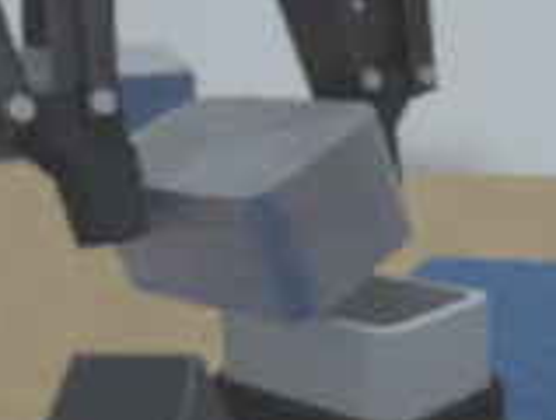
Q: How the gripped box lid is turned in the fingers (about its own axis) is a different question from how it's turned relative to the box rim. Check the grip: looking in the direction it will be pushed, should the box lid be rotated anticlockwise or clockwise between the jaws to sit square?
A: It should be rotated clockwise between the jaws.

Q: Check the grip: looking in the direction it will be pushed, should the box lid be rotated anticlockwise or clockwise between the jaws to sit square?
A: It should be rotated clockwise between the jaws.

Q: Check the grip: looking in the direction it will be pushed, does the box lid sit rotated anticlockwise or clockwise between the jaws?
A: It sits rotated anticlockwise between the jaws.

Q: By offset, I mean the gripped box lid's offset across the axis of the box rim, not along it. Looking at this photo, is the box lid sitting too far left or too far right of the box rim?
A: It's sitting too far left.

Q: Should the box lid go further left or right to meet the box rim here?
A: right

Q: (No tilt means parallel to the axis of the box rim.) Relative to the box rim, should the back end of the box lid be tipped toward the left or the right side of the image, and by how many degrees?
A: Toward the right side, 16 degrees

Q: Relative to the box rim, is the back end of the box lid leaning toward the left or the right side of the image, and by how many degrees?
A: Toward the left side, 16 degrees

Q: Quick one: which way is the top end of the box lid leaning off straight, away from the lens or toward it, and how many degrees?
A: Toward the lens, 15°

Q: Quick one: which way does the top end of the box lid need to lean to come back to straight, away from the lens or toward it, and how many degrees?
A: Away from the lens, 15°
